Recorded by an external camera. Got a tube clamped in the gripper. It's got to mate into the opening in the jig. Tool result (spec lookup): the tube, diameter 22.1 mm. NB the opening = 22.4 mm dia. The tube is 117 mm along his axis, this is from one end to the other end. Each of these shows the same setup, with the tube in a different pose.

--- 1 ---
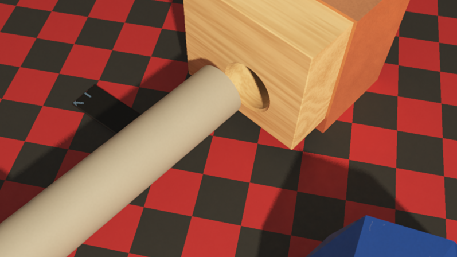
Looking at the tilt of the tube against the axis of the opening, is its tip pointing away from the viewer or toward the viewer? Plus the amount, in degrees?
0°

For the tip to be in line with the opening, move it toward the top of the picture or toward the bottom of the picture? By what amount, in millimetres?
6.6 mm down
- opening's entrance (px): (247, 88)

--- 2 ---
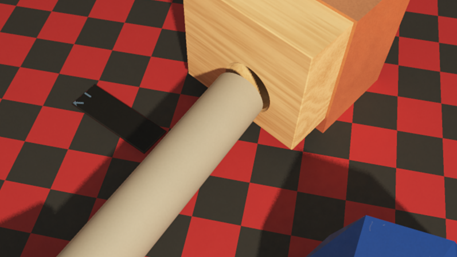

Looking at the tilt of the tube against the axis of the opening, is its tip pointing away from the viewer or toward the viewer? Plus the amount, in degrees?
5° away

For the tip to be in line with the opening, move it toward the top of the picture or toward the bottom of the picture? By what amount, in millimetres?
0.1 mm down
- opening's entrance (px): (247, 88)

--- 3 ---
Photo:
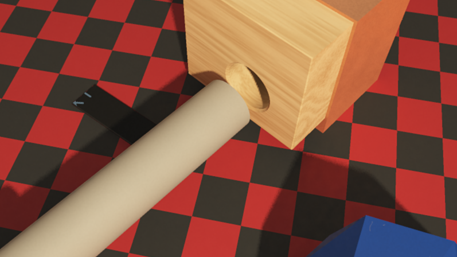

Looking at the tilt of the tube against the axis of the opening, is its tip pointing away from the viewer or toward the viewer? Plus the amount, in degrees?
0°

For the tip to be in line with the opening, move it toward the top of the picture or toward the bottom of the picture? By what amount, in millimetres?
0.0 mm
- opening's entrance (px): (247, 88)

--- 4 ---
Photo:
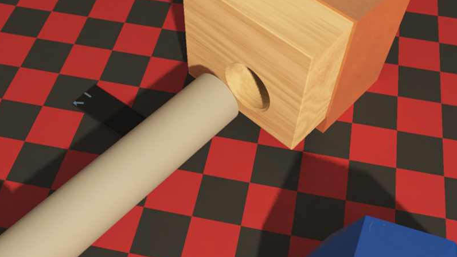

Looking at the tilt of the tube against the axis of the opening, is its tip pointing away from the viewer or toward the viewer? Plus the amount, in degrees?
0°

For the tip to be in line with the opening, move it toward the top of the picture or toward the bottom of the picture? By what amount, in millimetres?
4.9 mm down
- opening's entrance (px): (247, 88)

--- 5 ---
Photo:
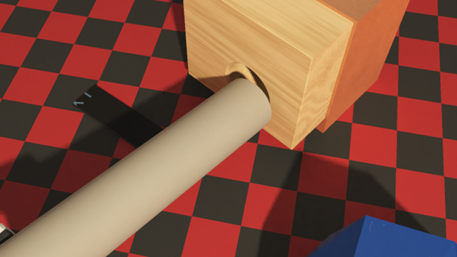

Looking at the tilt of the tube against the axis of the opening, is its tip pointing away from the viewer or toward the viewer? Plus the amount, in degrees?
8° away

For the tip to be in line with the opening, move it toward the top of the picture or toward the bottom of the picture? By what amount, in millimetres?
5.3 mm up
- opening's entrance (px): (247, 88)

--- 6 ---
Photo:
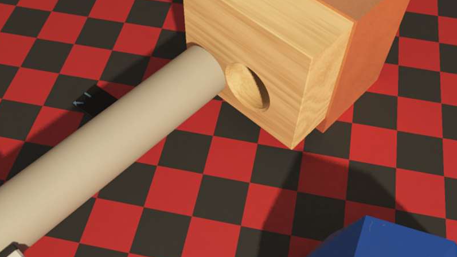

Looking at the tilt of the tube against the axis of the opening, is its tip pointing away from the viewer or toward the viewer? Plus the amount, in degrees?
0°

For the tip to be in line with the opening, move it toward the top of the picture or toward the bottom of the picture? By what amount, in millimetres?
16.6 mm down
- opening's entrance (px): (247, 88)
